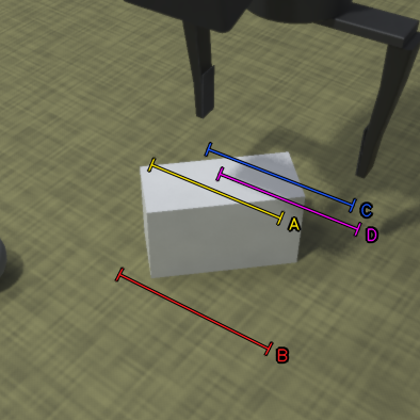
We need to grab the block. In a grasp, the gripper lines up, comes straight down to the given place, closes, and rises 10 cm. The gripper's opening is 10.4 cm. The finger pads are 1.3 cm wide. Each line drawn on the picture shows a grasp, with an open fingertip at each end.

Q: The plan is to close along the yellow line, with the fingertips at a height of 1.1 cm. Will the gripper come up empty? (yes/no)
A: yes
